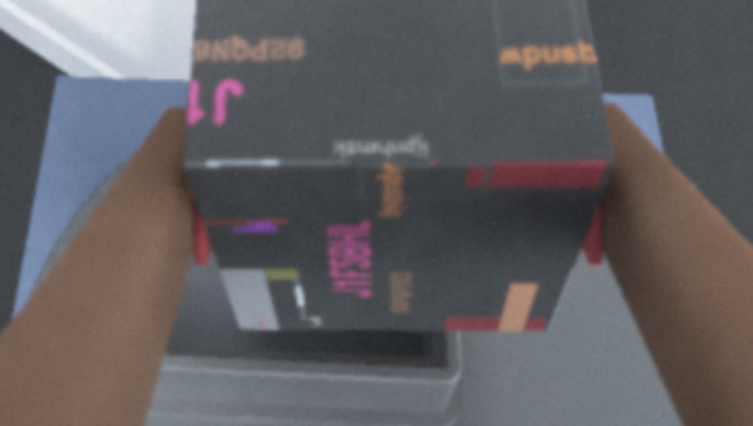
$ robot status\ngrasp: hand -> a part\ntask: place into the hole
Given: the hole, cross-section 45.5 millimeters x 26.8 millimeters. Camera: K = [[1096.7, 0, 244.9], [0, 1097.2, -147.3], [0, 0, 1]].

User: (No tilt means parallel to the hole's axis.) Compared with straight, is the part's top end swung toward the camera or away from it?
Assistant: The top end is swung toward the camera.

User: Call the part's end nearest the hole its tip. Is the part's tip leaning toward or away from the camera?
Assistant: It's leaning away from the camera.

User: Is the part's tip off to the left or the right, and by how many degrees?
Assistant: The right, 4°

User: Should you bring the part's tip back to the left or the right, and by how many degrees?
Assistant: The left, 4°

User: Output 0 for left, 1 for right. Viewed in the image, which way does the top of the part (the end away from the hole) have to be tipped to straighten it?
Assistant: 1

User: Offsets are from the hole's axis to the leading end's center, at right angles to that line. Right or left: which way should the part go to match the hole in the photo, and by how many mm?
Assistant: Left, 15.5 mm
